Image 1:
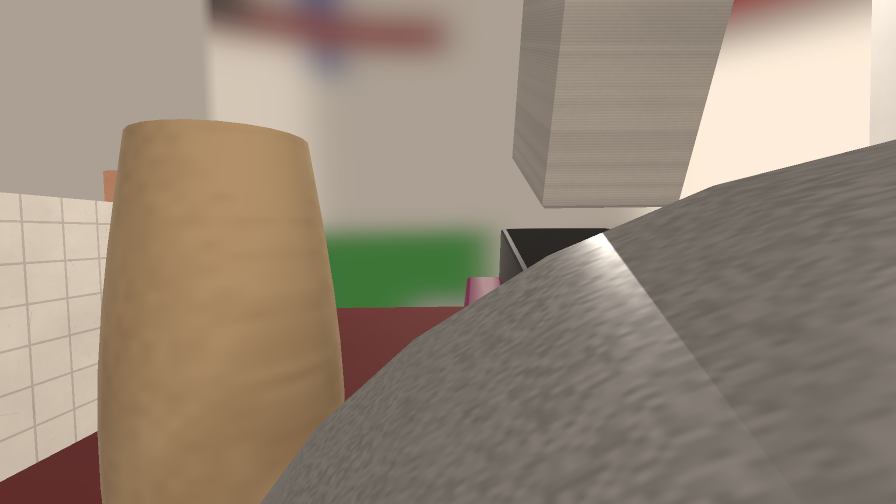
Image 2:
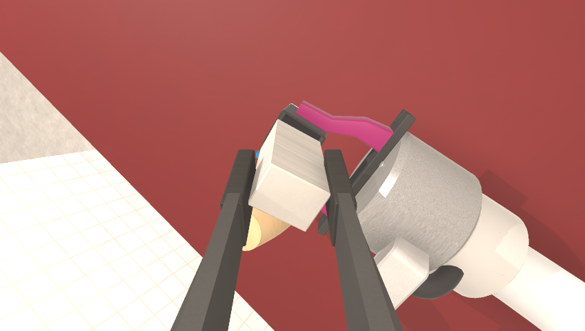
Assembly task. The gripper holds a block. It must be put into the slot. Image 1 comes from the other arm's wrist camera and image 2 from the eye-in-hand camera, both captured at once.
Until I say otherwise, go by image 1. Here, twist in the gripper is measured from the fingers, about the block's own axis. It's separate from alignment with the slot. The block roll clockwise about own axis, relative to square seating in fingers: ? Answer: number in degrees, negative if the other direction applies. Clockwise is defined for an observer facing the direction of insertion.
+30

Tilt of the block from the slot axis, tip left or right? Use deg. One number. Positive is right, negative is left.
-3

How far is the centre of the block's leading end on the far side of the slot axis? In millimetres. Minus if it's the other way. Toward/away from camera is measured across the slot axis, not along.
+0.3

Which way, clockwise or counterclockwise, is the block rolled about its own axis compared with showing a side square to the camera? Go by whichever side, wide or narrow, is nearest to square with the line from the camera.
counterclockwise

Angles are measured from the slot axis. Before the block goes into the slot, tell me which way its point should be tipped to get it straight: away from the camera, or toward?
Toward

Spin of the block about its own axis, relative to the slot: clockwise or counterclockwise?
counterclockwise
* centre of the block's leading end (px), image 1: (581, 180)
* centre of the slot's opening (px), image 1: (575, 247)
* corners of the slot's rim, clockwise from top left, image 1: (505, 228), (606, 228), (675, 274), (530, 274)
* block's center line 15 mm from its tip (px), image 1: (594, 97)
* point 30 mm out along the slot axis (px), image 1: (591, 85)
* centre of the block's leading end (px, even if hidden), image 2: (290, 145)
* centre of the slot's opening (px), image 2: (293, 140)
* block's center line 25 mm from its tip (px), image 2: (289, 161)
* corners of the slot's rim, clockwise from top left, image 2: (283, 111), (323, 138), (304, 167), (264, 142)
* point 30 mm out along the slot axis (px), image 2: (285, 153)
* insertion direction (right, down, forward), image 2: [0.16, -0.32, 0.94]
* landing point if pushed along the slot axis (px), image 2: (293, 139)
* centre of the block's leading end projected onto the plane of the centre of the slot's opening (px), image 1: (575, 247)

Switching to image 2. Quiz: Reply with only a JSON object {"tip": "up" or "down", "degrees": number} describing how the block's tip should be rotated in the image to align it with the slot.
{"tip": "down", "degrees": 6}

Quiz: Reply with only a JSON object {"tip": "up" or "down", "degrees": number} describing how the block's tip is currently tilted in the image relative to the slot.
{"tip": "up", "degrees": 6}
